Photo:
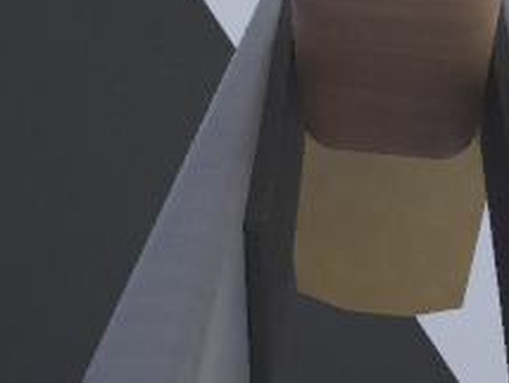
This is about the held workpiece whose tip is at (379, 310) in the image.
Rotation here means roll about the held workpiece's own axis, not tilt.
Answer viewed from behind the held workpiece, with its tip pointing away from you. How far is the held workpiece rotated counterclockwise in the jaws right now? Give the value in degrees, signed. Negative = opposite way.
-5
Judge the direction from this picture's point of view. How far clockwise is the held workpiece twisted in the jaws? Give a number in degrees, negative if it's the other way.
5
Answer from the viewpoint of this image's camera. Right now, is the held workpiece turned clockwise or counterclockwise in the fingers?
Clockwise
